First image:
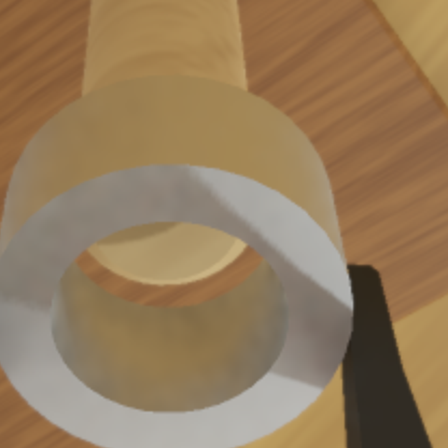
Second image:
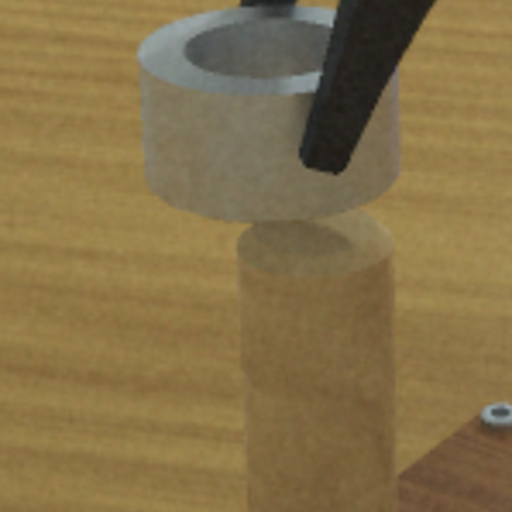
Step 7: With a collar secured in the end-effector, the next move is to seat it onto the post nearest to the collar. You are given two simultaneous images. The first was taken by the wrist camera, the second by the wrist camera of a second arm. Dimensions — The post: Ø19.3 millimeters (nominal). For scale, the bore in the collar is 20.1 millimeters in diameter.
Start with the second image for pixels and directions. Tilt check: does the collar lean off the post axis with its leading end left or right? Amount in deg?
0°
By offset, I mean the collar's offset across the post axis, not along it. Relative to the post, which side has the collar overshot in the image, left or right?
Left
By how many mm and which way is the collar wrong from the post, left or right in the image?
4.8 mm left
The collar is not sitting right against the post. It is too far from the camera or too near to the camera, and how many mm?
Too near to the camera, by 1.1 mm.
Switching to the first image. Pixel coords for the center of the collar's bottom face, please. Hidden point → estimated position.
(168, 221)
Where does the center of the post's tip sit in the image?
(165, 218)
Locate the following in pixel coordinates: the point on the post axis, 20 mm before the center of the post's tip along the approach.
(166, 339)
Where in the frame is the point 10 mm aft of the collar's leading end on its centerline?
(168, 282)
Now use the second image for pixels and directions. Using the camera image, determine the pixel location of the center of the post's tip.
(314, 228)
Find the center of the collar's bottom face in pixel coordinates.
(273, 171)
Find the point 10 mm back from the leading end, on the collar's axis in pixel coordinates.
(270, 93)
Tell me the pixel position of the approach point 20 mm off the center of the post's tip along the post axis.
(310, 75)
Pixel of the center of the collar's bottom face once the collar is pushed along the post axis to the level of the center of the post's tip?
(275, 233)
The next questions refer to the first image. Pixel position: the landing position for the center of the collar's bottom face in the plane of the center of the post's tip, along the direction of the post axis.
(167, 176)
